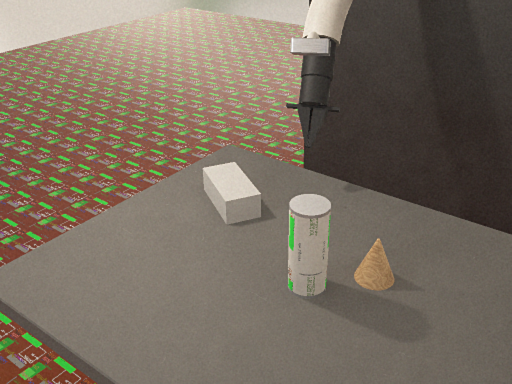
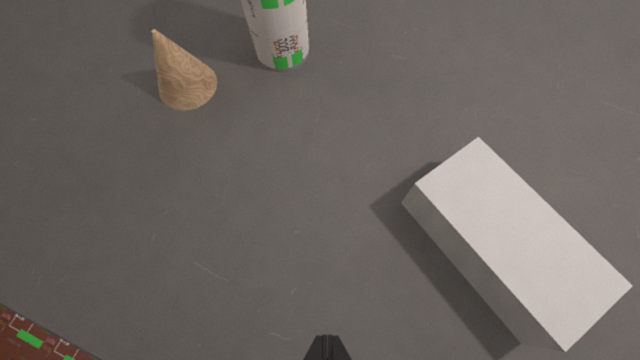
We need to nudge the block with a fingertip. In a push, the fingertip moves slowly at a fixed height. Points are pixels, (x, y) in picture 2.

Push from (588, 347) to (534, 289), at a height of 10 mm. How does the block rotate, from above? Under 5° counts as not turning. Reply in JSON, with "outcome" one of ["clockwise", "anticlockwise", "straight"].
{"outcome": "straight"}
